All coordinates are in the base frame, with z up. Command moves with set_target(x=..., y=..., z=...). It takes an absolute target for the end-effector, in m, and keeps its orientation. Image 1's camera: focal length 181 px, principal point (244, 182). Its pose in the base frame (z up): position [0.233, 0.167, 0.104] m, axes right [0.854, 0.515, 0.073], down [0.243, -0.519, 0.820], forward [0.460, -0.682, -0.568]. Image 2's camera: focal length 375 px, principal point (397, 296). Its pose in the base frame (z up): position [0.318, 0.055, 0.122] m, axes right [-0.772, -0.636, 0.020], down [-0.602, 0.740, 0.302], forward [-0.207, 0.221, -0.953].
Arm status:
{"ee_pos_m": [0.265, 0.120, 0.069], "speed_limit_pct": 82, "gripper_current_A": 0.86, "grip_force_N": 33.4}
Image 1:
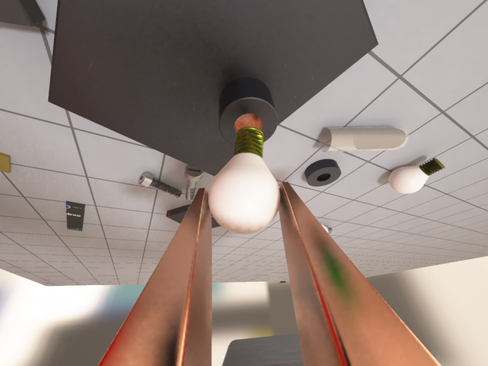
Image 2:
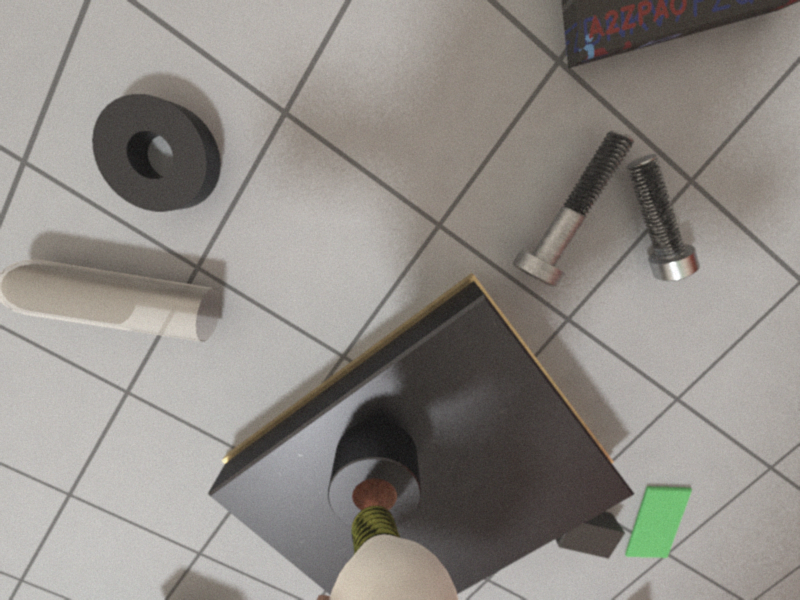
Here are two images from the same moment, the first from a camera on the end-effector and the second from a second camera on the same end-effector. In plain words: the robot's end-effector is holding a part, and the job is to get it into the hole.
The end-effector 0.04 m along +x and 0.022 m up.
set_target(x=0.305, y=0.120, z=0.091)

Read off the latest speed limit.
82%

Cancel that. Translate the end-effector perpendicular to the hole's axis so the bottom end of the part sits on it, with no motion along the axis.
set_target(x=0.266, y=0.119, z=0.069)
